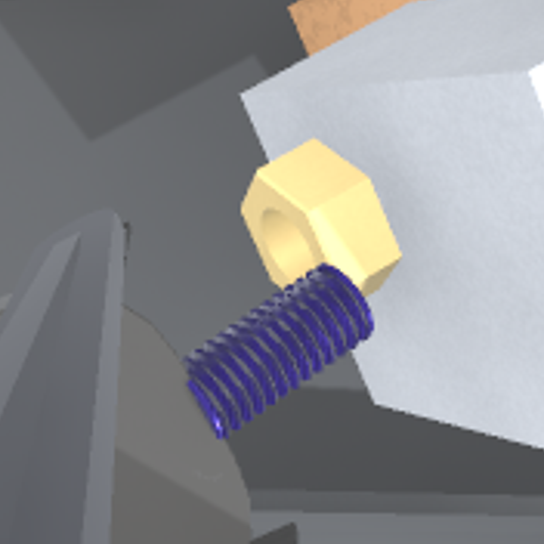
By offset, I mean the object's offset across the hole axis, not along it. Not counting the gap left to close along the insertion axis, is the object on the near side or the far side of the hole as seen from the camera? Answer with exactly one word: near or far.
near

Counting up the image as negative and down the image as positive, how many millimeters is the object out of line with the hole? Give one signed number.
+8 mm

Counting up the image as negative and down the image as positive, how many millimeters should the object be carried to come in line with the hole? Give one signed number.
-8 mm

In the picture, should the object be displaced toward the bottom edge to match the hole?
No

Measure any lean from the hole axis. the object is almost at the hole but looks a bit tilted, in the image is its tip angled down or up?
its tip is angled up.

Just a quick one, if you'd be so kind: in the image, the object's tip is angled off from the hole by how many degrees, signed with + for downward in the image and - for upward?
-4°

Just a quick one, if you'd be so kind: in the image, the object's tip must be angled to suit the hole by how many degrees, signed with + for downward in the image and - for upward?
+4°
